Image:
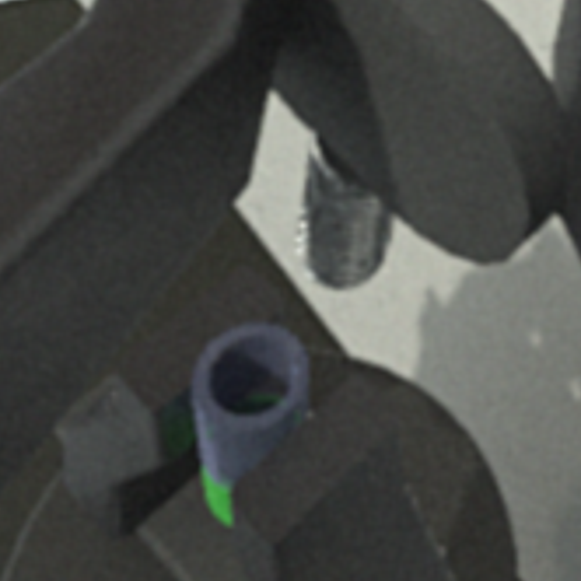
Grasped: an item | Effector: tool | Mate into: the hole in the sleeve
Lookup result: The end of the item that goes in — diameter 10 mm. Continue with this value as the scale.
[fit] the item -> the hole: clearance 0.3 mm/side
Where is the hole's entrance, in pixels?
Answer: x=251, y=375

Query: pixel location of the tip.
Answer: x=342, y=248

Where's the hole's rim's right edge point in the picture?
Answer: x=295, y=369

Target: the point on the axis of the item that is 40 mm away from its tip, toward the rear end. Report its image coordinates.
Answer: x=382, y=43

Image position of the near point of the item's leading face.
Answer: x=343, y=291

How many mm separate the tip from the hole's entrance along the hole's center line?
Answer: 29.1 mm

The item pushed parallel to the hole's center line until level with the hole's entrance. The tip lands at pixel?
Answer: x=338, y=379

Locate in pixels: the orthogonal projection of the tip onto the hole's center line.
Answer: x=242, y=242

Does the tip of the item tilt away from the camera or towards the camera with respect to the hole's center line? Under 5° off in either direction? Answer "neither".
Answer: away

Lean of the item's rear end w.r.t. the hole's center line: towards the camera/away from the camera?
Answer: towards
